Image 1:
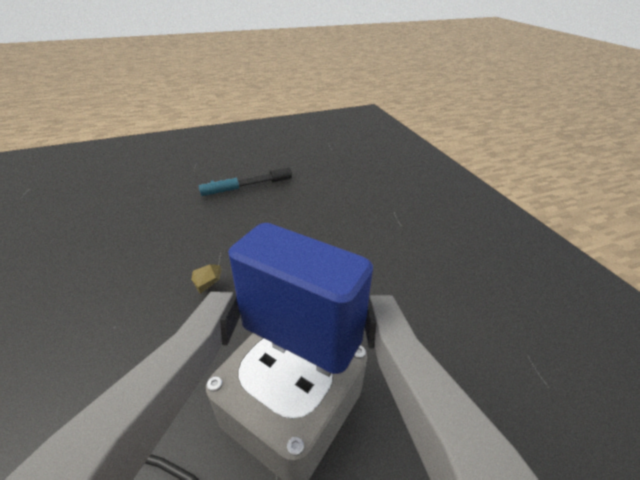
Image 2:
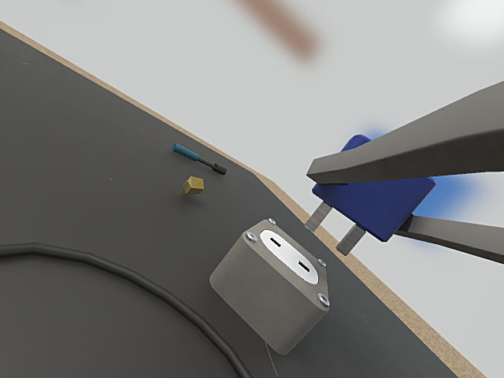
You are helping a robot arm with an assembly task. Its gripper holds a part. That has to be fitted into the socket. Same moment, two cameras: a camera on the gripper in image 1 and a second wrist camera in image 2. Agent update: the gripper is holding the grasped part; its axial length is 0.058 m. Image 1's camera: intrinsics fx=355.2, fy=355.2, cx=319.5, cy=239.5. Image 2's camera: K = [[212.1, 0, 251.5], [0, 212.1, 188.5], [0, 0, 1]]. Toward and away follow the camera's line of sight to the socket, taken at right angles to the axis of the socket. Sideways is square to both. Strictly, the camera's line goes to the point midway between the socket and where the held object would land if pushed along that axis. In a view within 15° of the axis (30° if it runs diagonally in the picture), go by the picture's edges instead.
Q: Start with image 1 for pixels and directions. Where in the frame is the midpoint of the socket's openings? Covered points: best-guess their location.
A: (285, 372)
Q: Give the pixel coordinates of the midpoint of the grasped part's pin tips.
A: (302, 359)
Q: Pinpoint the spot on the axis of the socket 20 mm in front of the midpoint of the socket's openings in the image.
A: (283, 348)
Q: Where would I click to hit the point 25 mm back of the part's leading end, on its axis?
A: (301, 320)
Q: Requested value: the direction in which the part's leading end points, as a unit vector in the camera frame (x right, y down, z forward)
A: [-0.01, 0.79, 0.61]
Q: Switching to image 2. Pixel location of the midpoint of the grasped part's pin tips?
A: (324, 240)
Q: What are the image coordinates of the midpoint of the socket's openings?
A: (289, 254)
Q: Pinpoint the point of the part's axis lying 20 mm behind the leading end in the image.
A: (346, 213)
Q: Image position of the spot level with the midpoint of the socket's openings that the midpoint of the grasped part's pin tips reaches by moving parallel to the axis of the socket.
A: (302, 265)
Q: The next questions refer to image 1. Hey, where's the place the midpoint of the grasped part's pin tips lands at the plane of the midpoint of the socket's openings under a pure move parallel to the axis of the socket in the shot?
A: (302, 383)
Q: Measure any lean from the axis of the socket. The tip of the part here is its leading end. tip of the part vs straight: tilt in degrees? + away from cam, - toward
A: -3°
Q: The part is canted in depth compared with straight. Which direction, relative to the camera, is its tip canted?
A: Toward the camera
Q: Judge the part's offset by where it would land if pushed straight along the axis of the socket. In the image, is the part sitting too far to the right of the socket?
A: Yes
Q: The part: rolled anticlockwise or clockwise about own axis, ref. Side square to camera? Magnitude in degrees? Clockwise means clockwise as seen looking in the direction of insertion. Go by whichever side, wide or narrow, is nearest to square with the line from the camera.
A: 33° clockwise
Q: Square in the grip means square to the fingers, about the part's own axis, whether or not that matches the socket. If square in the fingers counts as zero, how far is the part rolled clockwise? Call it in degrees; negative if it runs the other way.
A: 29
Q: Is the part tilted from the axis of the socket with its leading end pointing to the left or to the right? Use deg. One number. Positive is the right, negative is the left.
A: 0
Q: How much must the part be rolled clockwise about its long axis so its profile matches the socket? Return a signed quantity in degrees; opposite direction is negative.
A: 4
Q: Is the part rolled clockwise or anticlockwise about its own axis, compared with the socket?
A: anticlockwise
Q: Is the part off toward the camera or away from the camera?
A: toward the camera
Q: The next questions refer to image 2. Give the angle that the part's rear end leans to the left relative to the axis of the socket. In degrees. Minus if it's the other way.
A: 2
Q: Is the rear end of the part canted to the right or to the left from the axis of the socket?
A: left
